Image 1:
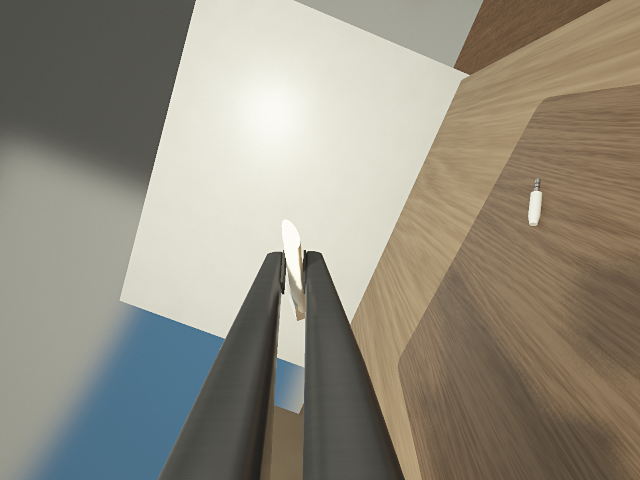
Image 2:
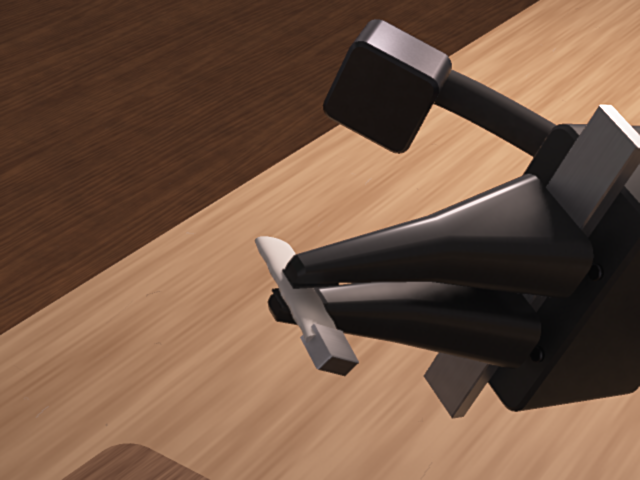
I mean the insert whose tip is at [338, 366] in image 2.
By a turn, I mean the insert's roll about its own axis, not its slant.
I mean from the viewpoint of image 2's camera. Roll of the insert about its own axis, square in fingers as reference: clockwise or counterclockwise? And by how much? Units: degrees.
19 deg clockwise

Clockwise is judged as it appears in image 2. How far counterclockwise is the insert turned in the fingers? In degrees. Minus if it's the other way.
-19

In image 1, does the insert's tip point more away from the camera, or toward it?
away

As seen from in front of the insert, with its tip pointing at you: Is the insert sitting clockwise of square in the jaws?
yes
